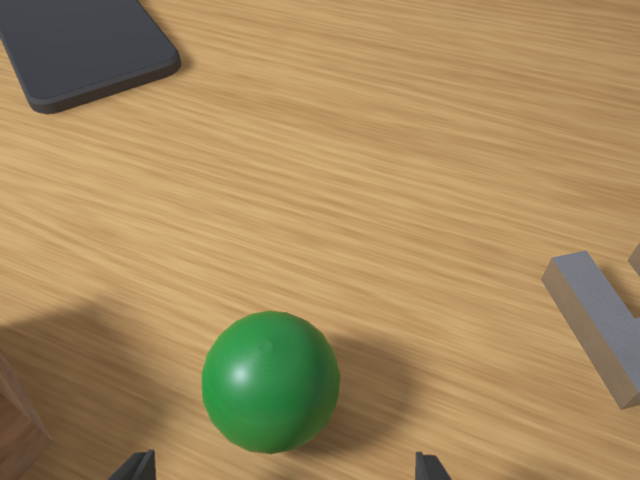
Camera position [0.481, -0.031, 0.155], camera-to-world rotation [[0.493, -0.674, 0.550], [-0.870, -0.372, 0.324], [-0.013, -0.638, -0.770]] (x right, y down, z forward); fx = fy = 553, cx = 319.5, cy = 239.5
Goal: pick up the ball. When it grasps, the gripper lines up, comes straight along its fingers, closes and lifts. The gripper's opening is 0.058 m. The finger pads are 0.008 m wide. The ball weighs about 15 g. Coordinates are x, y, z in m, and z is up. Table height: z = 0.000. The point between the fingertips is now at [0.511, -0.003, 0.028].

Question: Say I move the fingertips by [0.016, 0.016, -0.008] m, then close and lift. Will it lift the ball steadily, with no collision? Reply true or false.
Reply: true

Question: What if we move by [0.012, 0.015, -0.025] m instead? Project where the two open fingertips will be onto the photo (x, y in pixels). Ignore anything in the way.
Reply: [164, 430] and [372, 432]

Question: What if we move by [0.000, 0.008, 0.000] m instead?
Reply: [127, 447] and [380, 449]
